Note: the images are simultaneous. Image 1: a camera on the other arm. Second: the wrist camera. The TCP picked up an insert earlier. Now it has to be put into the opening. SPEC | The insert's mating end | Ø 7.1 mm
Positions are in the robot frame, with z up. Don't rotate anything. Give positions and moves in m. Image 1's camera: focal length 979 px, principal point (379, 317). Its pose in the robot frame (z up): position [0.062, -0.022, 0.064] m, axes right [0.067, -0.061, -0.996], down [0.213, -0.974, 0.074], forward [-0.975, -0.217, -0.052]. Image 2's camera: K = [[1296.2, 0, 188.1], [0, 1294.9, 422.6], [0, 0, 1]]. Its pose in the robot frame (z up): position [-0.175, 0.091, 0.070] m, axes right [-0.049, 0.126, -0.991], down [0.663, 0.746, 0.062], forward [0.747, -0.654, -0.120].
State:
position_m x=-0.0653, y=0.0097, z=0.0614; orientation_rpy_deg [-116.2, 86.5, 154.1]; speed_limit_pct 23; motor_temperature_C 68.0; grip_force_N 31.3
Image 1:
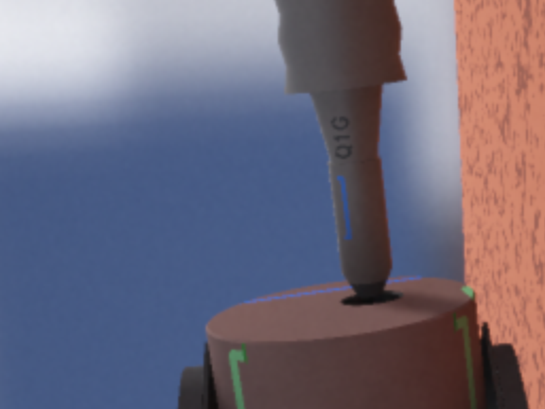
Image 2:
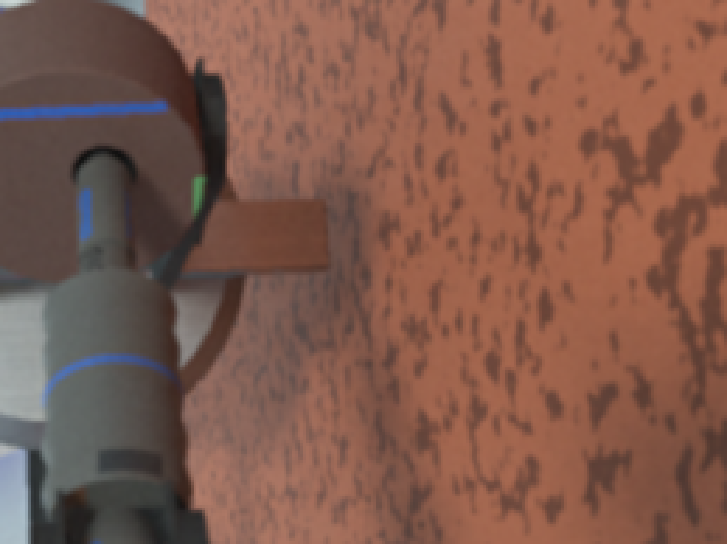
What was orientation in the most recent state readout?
[-116.2, 86.5, 154.1]
